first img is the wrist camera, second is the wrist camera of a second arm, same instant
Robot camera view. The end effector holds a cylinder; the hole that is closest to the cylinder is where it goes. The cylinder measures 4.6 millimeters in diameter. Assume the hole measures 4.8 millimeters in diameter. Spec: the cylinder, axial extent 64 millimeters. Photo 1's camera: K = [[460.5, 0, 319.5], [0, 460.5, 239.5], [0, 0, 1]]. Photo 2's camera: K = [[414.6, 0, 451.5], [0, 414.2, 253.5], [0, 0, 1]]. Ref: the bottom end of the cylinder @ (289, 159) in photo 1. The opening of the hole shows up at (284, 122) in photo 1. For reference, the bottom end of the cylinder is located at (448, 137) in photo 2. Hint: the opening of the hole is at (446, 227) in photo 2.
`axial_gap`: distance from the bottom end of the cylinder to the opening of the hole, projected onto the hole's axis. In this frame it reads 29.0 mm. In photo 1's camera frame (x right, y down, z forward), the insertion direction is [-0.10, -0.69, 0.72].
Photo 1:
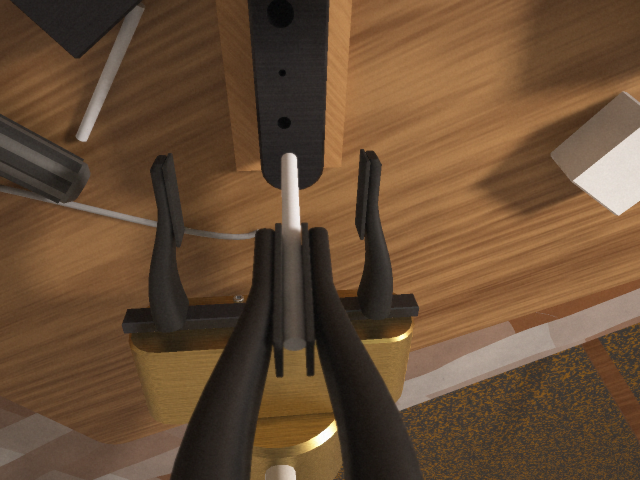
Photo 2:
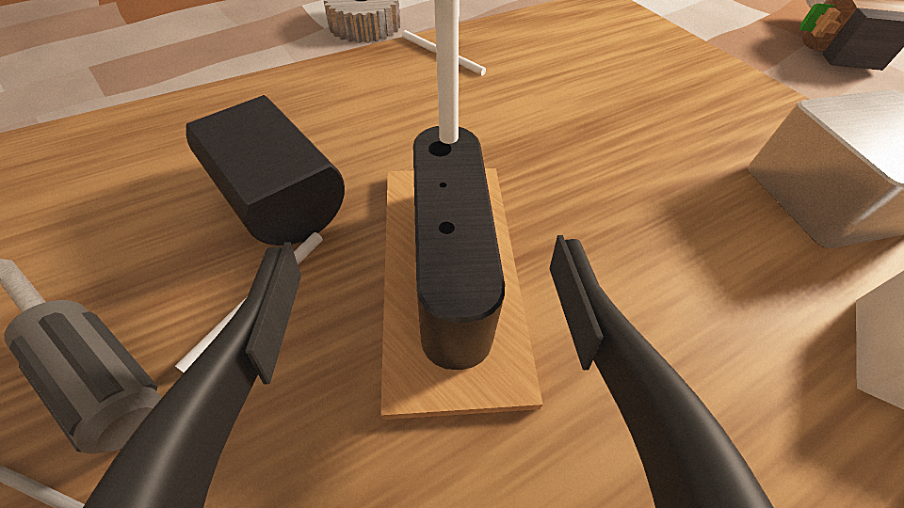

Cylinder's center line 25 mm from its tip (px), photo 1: (290, 214)
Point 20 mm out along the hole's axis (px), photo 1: (286, 155)
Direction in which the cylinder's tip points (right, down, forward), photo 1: [-0.07, -0.69, 0.72]
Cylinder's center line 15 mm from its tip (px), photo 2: (447, 80)
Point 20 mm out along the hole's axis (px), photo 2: (447, 177)
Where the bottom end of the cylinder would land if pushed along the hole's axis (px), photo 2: (446, 216)
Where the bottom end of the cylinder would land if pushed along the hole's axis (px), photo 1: (284, 111)
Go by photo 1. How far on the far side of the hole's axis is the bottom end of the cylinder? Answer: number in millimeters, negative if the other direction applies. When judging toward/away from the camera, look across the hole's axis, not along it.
-4.3
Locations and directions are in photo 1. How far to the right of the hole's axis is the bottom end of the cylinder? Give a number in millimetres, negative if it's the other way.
0.5
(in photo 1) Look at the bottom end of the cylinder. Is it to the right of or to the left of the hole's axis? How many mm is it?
0.5 mm right
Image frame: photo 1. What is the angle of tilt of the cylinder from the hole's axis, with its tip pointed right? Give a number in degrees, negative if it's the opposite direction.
2
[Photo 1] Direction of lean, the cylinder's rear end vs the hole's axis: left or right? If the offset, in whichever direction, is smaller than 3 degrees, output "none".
none
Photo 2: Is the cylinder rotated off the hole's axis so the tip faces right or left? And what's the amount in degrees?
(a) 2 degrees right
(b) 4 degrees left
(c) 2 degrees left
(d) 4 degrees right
a
